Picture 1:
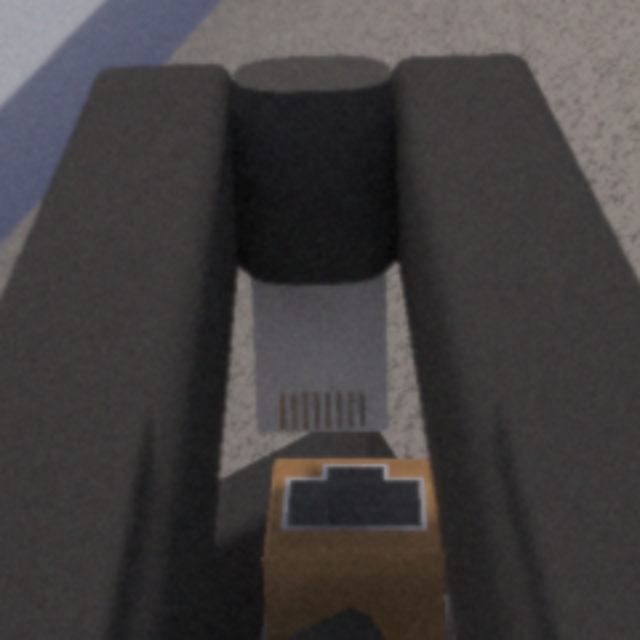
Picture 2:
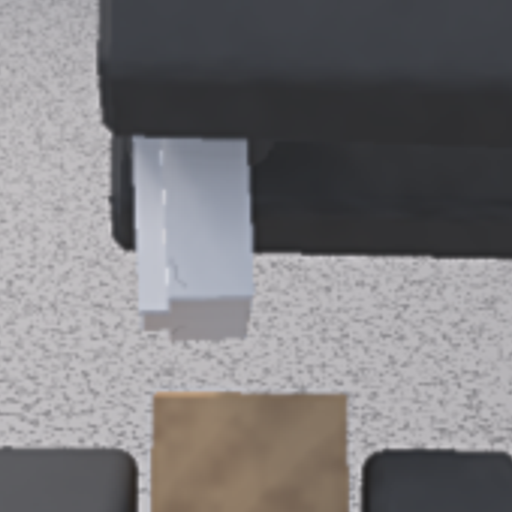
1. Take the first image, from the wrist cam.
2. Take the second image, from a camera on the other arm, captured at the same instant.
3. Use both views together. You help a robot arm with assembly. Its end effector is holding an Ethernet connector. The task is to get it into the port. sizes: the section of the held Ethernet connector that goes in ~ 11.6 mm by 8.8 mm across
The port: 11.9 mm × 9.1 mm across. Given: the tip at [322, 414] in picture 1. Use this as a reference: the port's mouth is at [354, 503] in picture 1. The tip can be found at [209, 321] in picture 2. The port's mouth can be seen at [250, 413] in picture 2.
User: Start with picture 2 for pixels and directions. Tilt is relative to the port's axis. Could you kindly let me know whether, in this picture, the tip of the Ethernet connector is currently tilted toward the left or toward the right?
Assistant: The tip is tilted toward the right.
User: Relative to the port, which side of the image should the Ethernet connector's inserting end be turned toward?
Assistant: Left
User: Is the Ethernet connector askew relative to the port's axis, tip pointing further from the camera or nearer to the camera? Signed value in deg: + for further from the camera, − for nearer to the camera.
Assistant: -0.1
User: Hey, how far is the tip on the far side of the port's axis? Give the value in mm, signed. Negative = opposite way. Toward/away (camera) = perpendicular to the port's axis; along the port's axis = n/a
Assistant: -2.7
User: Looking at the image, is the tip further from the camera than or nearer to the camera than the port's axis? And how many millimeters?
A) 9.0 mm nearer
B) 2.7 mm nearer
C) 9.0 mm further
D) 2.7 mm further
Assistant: B
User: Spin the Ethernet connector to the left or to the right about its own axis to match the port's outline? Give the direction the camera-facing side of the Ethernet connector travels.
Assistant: left
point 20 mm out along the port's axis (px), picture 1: [348, 300]
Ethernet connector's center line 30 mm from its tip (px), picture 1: [313, 95]
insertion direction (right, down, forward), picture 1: [0.03, 0.96, 0.27]
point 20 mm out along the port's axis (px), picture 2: [251, 178]
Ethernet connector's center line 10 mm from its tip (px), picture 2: [203, 202]
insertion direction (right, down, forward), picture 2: [-0.01, 0.97, -0.23]
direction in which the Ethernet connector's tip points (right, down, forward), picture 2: [0.05, 0.97, -0.23]
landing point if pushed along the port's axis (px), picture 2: [207, 405]
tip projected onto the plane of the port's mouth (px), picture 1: [324, 481]
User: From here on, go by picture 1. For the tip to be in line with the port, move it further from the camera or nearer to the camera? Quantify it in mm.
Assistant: nearer, 3.4 mm
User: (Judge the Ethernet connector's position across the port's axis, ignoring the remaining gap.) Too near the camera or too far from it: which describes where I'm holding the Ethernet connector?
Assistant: Too far from it.
